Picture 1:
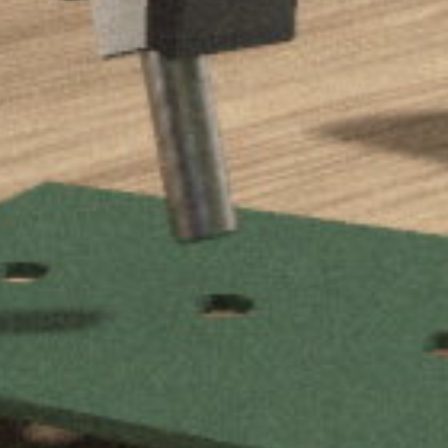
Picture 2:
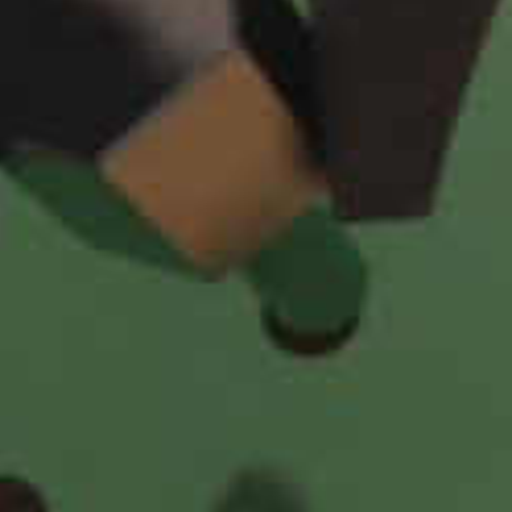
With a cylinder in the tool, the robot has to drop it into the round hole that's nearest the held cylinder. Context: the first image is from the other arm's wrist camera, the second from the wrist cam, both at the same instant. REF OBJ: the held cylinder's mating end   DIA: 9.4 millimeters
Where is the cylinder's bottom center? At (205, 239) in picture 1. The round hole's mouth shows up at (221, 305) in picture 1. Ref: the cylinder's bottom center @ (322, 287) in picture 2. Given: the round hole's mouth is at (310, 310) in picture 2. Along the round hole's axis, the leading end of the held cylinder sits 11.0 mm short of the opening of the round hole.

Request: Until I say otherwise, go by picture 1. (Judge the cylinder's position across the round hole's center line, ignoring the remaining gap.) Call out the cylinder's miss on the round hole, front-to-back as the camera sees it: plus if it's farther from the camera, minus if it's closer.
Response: -3 mm
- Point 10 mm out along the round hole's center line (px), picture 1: (219, 240)
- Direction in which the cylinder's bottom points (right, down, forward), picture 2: [0.37, 0.30, 0.88]
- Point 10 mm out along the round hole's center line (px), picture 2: (305, 264)
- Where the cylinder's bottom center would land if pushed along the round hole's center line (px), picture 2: (326, 337)
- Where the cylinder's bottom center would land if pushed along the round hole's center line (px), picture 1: (207, 312)

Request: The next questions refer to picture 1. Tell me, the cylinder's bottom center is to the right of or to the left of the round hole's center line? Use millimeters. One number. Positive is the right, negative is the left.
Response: -2

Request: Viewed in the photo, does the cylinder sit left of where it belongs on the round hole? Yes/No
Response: Yes
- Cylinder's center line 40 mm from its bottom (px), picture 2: (135, 67)
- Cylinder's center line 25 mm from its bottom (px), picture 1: (175, 65)

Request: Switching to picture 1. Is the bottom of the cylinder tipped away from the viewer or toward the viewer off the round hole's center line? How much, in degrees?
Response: Toward, 14 degrees

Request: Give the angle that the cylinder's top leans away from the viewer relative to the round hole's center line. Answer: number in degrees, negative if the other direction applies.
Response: 14

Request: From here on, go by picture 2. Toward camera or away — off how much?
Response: 3 mm toward the camera.
